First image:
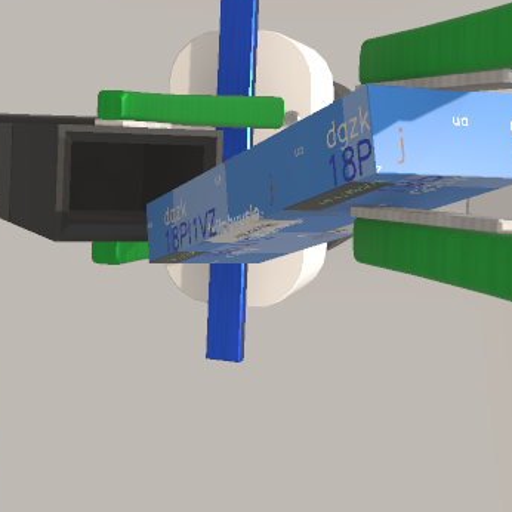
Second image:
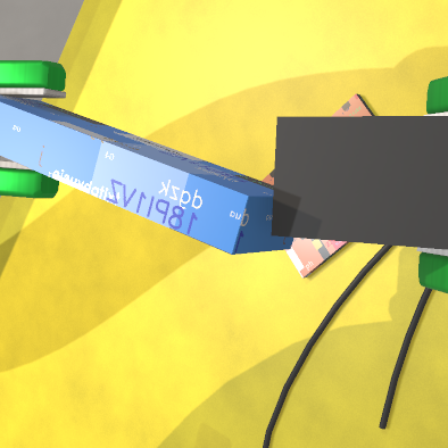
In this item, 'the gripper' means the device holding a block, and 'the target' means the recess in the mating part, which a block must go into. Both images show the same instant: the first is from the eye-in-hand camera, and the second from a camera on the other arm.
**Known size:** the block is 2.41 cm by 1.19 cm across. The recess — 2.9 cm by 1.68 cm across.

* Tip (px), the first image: [202, 234]
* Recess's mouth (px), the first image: [140, 184]
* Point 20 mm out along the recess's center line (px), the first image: [177, 191]
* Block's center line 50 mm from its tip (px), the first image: [324, 184]
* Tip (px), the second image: [271, 224]
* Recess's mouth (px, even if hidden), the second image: [314, 179]
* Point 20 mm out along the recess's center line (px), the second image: [235, 176]
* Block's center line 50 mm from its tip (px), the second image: [94, 155]
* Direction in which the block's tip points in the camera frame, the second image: [0.81, 0.31, -0.49]
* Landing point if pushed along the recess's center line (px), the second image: [283, 225]
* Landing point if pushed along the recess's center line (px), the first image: [196, 233]

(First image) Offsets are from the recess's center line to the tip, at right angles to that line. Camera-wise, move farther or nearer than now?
Nearer

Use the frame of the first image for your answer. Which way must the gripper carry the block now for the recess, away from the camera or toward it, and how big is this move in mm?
Toward the camera, 14.4 mm.

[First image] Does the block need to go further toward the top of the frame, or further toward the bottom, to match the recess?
Further toward the top

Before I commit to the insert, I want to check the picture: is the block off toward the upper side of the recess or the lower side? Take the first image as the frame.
It's off toward the lower side in the picture.

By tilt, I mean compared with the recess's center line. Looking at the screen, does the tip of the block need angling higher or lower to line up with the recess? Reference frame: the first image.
Higher

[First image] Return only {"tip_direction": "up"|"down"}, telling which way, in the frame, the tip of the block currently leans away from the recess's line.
{"tip_direction": "down"}

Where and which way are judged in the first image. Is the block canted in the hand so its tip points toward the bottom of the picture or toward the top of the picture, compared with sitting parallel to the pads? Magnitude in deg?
Down, 14 deg
